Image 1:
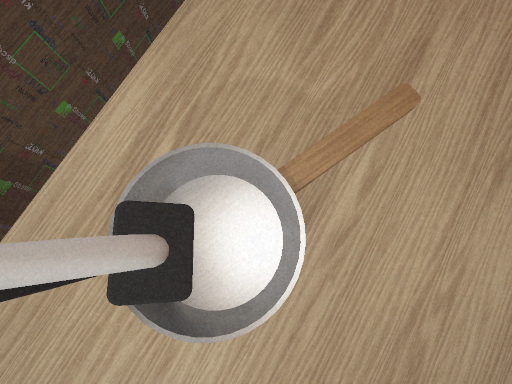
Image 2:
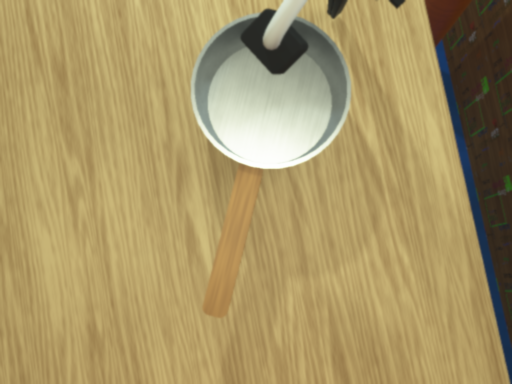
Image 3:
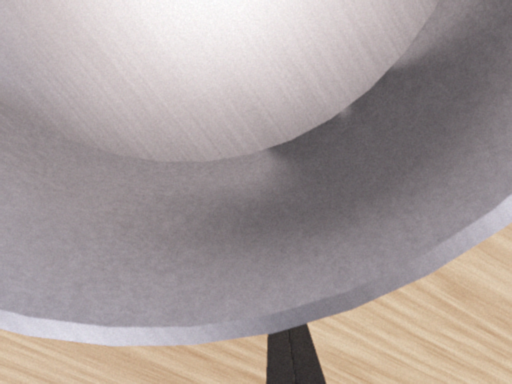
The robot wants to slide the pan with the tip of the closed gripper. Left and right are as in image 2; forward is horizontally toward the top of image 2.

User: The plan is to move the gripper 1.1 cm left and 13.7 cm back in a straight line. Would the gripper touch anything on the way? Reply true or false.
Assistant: true
